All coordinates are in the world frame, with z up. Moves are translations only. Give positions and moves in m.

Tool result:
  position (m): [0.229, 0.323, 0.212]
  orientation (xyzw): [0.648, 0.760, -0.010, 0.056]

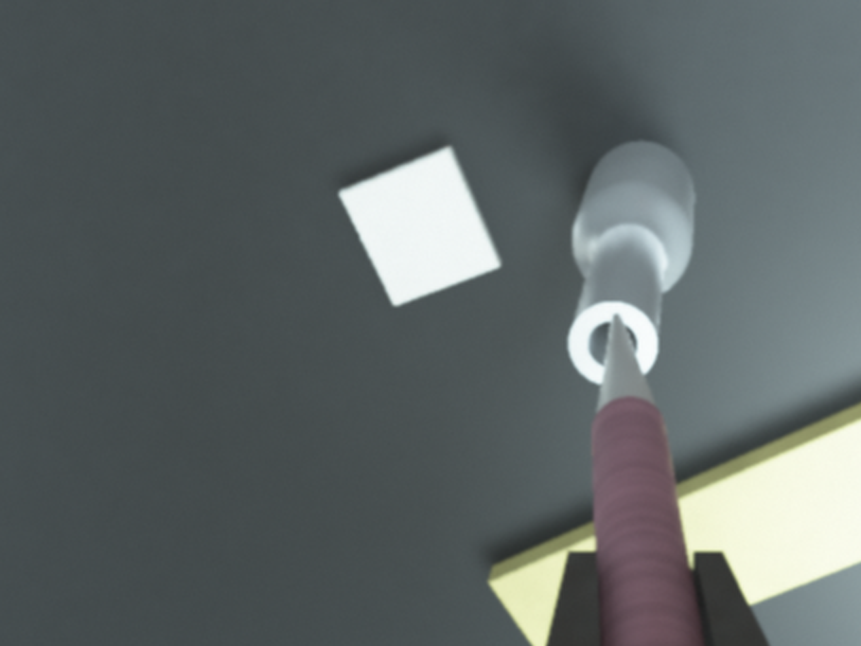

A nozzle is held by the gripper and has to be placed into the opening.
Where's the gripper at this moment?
[0.229, 0.323, 0.212]
